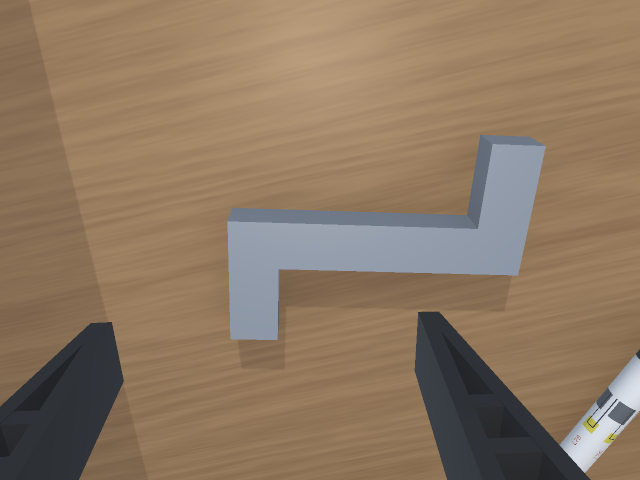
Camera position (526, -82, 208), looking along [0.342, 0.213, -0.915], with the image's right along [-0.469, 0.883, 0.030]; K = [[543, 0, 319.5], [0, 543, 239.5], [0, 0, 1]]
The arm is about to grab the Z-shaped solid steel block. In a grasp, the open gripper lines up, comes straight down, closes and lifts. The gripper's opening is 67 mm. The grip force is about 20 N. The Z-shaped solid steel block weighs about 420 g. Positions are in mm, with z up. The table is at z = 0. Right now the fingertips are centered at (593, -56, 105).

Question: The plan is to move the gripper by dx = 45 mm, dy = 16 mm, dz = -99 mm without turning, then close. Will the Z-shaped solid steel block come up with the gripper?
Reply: Yes.

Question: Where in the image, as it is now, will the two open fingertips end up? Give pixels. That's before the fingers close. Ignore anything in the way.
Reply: (190, 307) and (347, 302)

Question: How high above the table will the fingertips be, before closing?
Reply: 6 mm
